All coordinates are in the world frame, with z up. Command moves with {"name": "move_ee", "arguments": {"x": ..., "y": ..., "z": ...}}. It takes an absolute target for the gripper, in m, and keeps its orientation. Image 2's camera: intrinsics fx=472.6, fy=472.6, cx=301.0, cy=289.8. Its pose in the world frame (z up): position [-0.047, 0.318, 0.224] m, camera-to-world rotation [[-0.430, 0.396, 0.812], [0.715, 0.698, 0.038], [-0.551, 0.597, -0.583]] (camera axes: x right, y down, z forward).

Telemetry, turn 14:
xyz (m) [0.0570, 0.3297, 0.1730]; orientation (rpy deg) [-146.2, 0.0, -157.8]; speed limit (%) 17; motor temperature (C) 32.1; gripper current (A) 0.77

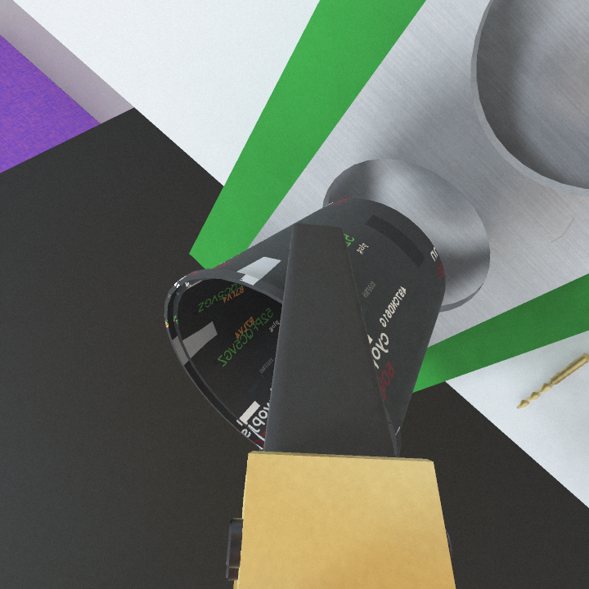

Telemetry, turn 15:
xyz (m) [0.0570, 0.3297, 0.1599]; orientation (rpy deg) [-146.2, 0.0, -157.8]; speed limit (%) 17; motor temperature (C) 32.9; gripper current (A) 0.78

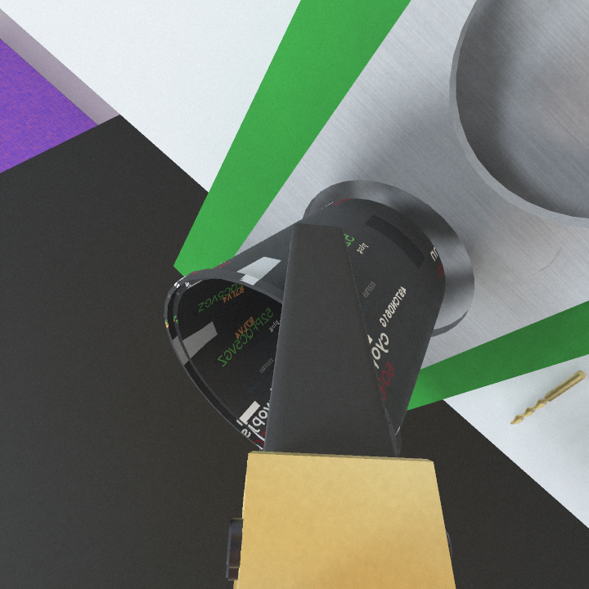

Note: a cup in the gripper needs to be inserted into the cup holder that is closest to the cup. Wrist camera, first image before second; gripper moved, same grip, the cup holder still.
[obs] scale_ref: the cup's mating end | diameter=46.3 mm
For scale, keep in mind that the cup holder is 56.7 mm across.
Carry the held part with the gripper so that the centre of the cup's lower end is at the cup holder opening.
{"name": "move_ee", "arguments": {"x": 0.0550, "y": 0.3311, "z": 0.1589}}
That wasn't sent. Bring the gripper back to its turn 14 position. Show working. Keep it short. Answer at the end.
Now at [0.0570, 0.3297, 0.1599]
Move by [0.0000, 0.0000, 0.0131]
x: 0.0570 + 0.0000 = 0.0570
y: 0.3297 + 0.0000 = 0.3297
z: 0.1599 + 0.0131 = 0.1730
Answer: {"name": "move_ee", "arguments": {"x": 0.0570, "y": 0.3297, "z": 0.1730}}
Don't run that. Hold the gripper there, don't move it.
{"name": "move_ee", "arguments": {"x": 0.0570, "y": 0.3297, "z": 0.1599}}
